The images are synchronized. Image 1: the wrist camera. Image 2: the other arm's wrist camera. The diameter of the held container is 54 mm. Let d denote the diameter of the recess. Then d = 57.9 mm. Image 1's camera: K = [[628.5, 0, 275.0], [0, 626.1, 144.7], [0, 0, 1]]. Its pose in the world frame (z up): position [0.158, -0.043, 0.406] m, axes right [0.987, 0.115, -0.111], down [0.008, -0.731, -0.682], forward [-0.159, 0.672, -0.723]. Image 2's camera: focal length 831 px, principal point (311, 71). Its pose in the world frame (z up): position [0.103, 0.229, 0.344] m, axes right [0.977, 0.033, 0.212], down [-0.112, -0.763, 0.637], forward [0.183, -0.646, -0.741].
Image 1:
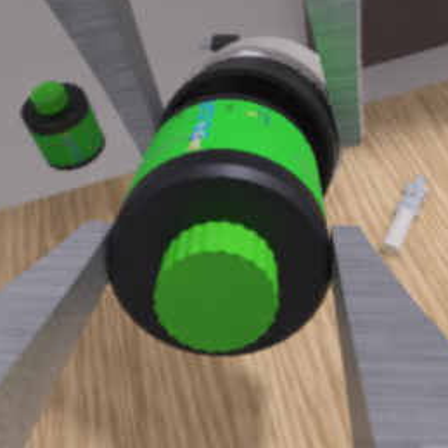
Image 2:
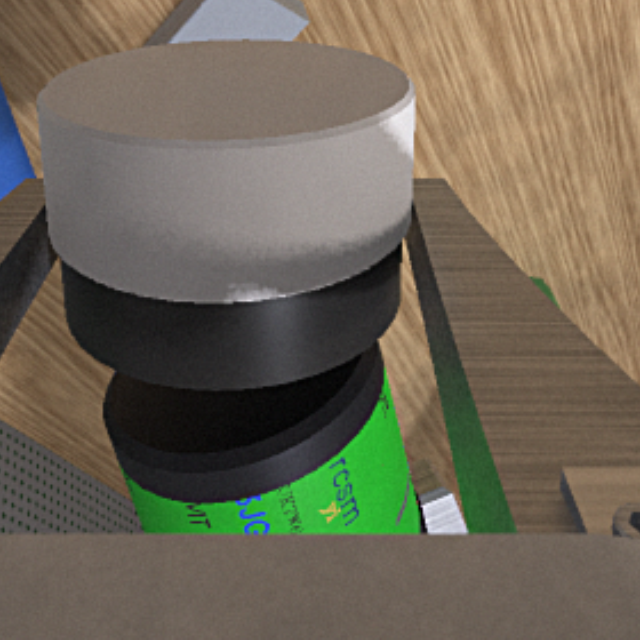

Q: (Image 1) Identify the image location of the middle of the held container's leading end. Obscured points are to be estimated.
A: (231, 171)
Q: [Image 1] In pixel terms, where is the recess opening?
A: (242, 156)
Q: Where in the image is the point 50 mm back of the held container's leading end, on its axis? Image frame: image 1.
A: (221, 256)
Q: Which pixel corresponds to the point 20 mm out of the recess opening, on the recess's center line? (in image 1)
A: (226, 181)
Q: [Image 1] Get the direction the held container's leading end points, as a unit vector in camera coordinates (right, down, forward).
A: [-0.02, -0.38, 0.93]
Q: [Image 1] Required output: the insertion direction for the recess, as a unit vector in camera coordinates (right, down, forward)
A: [0.21, -0.37, 0.90]
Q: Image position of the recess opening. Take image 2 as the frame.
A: (235, 286)
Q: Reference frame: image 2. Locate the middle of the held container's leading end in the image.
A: (238, 354)
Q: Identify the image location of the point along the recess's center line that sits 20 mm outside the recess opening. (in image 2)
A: (238, 378)
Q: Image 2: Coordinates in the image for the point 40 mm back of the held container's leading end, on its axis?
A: (285, 513)
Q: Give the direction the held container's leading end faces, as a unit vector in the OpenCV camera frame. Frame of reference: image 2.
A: [-0.22, -0.93, -0.31]
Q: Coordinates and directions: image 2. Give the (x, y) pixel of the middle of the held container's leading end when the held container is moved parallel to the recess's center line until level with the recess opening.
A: (236, 287)
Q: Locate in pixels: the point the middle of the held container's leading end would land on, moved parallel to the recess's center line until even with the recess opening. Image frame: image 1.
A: (242, 154)
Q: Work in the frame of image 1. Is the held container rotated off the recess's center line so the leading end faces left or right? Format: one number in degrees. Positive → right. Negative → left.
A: -13
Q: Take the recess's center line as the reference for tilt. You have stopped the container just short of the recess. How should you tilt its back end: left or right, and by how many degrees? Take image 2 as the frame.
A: Left, 13°
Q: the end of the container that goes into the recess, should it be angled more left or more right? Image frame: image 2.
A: right
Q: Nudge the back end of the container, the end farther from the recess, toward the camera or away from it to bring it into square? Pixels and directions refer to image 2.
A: Toward the camera
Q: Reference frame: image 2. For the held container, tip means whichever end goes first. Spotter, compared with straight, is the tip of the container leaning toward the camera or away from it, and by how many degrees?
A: Toward the camera, 2°
